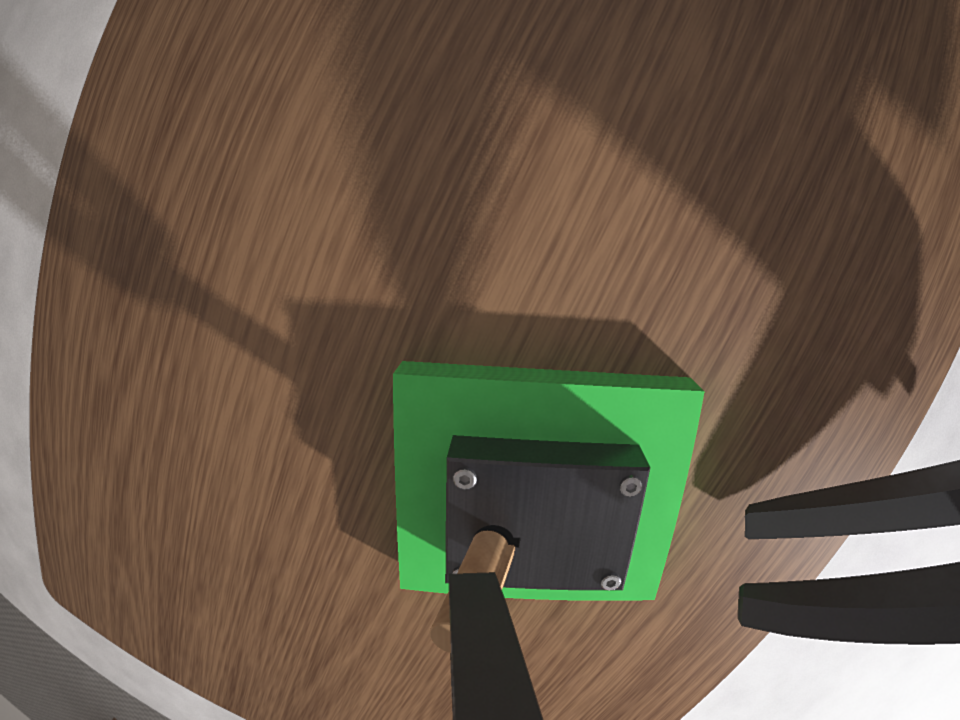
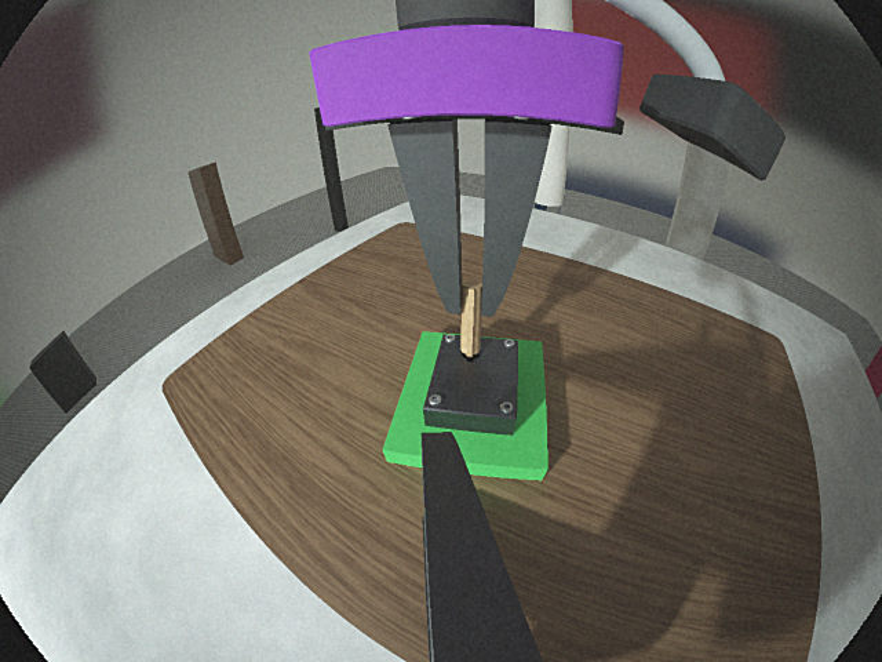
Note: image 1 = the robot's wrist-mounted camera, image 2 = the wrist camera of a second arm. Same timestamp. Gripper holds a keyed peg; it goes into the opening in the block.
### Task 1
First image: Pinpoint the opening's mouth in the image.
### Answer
(493, 541)

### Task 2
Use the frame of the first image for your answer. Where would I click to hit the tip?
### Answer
(490, 545)

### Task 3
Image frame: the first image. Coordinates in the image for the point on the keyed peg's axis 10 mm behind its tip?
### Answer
(482, 564)

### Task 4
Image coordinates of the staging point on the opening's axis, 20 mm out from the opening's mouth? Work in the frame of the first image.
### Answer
(490, 583)

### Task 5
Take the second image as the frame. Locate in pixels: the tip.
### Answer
(470, 349)

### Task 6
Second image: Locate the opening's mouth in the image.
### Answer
(471, 352)

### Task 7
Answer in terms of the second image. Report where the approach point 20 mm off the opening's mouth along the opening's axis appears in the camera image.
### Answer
(472, 325)

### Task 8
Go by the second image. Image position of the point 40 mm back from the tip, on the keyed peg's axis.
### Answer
(472, 285)

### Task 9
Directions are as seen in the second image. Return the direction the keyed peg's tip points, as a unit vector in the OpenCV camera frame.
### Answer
[0.02, 0.87, 0.49]

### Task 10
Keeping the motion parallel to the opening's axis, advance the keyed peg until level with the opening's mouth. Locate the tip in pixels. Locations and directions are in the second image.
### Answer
(470, 351)

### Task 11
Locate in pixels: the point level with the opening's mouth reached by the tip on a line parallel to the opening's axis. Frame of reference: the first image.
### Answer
(490, 542)

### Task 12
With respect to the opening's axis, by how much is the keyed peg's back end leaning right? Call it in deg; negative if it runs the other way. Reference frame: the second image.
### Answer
0

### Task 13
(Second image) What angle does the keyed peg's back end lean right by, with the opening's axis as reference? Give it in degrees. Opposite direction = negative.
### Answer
0

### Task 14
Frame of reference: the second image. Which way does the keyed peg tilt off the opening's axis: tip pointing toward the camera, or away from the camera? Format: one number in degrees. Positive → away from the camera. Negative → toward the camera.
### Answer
-11

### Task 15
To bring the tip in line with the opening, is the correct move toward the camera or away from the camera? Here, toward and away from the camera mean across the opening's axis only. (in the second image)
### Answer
Toward
